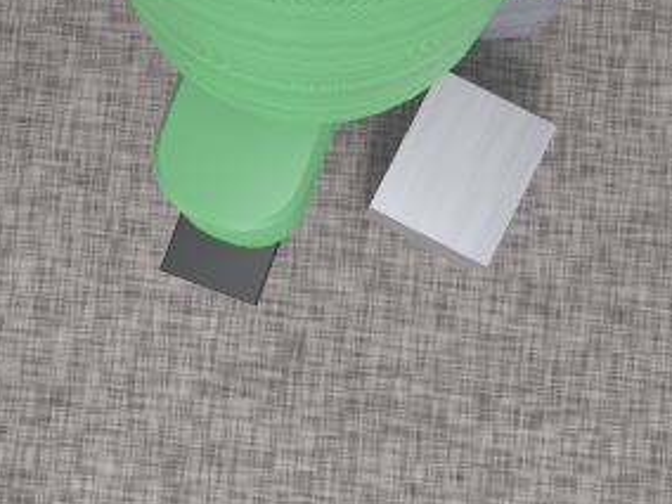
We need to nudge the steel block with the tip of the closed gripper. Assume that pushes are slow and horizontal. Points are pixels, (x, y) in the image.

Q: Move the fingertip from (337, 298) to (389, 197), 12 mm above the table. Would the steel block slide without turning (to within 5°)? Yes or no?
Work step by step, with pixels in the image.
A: In the image, it goes mostly up.
The center of mass is at (455, 173).
The push's line passes left of the center of mass.
Pushing up, left of the center of mass, turns it clockwise.
Answer: No
